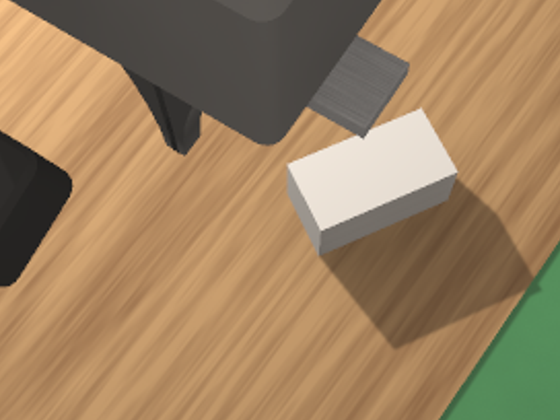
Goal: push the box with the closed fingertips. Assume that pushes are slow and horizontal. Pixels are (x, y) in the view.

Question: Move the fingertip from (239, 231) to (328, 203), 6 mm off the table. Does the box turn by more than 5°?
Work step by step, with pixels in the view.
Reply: In the view, it goes mostly right.
The center of mass is at (369, 182). Projected to the push's height, it's at (368, 190).
The push's line passes through the center of mass.
Pushing right, through the center of mass, slides it with almost no turn.
Answer: No
